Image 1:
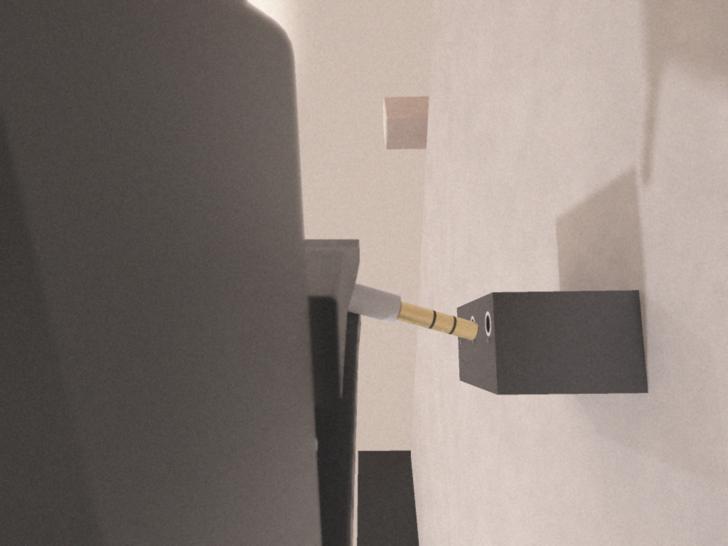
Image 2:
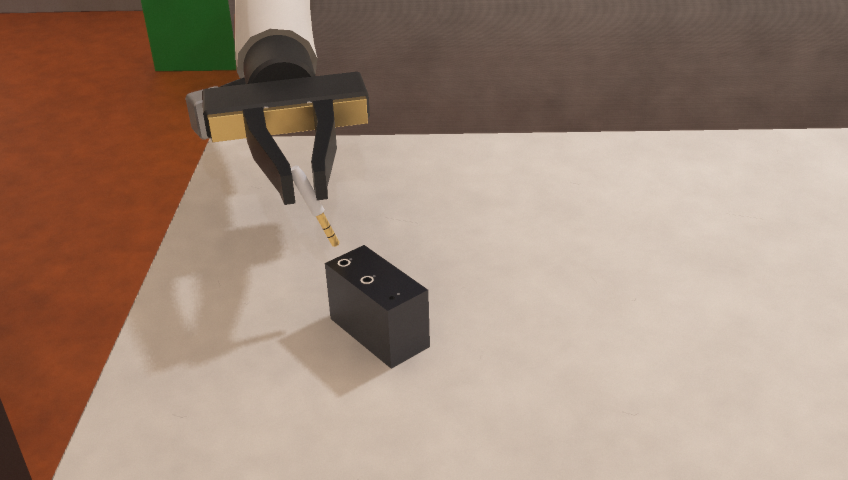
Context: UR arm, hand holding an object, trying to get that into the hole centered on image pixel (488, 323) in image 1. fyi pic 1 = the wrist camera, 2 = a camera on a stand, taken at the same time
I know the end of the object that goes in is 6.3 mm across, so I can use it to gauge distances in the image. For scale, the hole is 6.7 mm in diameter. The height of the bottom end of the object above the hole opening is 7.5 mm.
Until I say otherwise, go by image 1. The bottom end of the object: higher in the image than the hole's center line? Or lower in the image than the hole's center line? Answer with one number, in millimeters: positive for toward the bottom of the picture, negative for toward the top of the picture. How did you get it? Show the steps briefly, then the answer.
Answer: Leading end at (475, 331), hole at (488, 323)
Gap along the axis ≈ 7.5 mm
Pushed straight in, it lands at (497, 331)
Its miss has a component of 7.9 px toward the bottom of the picture
Scale that way ≈ 2.81 px/mm
Offset = 7.9 / 2.81 = 2.8 mm
So: 2.8

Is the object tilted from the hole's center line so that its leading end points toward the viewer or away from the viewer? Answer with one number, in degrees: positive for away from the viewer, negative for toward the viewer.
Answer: 15

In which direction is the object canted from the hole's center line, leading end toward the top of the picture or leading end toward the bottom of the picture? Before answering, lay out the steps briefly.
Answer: Leading end at (475, 331)
30 mm back along its center line: (395, 309)
If it were straight, that would be at (388, 333)
The difference has a component of 23.3 px toward the top of the picture
At about 2.96 px/mm, that's 23.3 / 2.96 = 7.9 mm
Its tail end leans asin(7.9 / 30) = 15° that way, so its leading end points toward the bottom of the picture
So: down

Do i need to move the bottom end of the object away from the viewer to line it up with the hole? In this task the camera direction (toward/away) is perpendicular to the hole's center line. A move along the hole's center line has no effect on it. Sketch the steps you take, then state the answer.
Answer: Image 1: leading end at (475, 331), hole at (488, 323)
Image 2: leading end at (336, 244), hole at (344, 262)
Let g be the gap along the axis, d the offset away from image 1's camera, and s the offset downward in image 1
s ≈ 2.8 mm
In image 1 it looks 4.3 mm out along the axis: 0.97 g + 0.23 d = 4.3
In image 2 it looks 13.6 mm out along the axis: 0.82 g - 0.49 d + 0.29 s = 13.6
Solving: g = 7.6 mm, d = -13.4 mm
So: yes

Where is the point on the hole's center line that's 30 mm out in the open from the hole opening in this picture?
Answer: (407, 324)

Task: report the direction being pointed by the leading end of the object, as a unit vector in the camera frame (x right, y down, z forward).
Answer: [0.94, 0.28, 0.21]

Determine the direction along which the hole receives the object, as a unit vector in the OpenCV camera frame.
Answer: [1.00, -0.01, -0.01]

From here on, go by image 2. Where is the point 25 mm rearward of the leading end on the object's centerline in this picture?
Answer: (321, 217)

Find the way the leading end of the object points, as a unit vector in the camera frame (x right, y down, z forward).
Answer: [0.39, 0.79, 0.48]

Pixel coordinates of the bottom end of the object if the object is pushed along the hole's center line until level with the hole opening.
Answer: (337, 253)

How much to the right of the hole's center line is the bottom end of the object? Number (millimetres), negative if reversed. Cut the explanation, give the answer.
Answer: -4.4
